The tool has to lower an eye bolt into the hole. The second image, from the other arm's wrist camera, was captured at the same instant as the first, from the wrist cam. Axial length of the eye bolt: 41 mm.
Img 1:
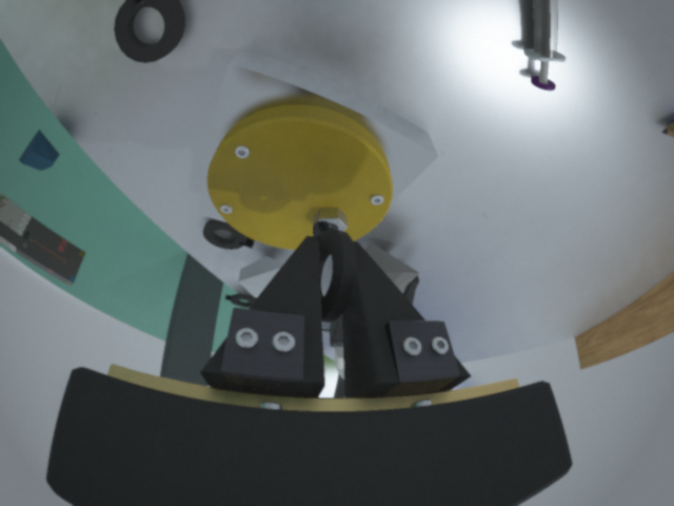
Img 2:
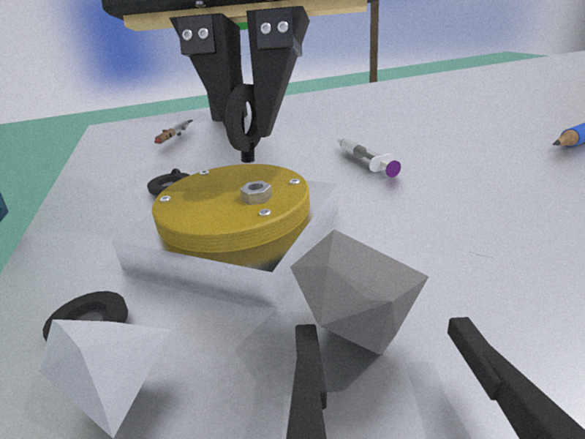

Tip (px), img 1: [321, 226]
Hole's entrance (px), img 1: [329, 228]
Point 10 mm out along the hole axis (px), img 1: [329, 245]
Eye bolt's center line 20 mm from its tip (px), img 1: [325, 266]
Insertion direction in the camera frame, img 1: [0.01, -0.85, 0.52]
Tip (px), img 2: [248, 161]
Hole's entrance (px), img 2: [255, 186]
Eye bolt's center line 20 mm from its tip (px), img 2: [246, 125]
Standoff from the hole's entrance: 9.5 mm
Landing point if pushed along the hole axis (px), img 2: [250, 176]
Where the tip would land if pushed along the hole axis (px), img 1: [322, 209]
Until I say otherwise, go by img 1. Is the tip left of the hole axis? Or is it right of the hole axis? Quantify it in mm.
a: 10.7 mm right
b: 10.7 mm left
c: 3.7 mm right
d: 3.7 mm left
d
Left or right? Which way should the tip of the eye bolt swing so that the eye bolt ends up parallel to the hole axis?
Right
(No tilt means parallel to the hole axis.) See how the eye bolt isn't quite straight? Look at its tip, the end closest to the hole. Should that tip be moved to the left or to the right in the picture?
Right
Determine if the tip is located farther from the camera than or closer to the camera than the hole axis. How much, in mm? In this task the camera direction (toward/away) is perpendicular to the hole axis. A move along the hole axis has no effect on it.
14.2 mm closer
